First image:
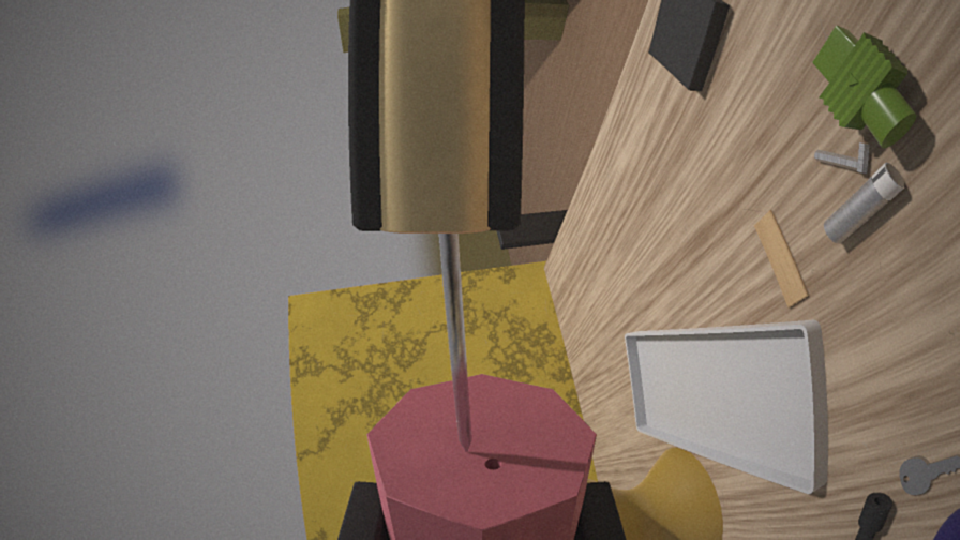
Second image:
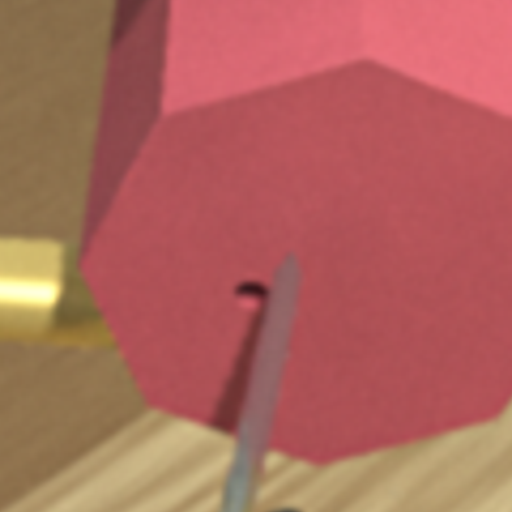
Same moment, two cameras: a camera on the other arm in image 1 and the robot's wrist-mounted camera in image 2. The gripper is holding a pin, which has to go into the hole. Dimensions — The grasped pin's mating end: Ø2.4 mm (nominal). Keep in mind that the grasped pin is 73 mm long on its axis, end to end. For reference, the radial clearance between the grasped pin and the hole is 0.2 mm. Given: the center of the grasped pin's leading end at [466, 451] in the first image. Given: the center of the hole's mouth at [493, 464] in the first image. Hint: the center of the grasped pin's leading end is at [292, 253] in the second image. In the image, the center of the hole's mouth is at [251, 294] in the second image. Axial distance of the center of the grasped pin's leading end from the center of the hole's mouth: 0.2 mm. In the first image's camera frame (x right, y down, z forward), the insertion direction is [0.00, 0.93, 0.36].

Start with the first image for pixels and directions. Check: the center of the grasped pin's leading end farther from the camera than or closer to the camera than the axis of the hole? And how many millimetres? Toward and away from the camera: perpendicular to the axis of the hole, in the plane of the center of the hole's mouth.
Farther, 3.1 mm
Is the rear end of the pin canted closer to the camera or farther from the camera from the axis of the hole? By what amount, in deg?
Closer, 8 deg
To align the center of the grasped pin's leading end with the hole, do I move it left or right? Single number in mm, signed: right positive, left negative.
+4.6
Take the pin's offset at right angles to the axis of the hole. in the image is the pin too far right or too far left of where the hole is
too far left
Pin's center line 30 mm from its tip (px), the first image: [454, 311]
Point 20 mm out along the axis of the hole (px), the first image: [494, 368]
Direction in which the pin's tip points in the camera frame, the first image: [0.04, 0.87, 0.49]
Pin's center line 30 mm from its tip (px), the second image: [240, 494]
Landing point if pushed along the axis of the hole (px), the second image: [292, 252]
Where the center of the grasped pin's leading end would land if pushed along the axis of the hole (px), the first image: [466, 452]
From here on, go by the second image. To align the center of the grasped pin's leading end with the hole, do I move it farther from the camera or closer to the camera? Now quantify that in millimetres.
Farther, 4.4 mm
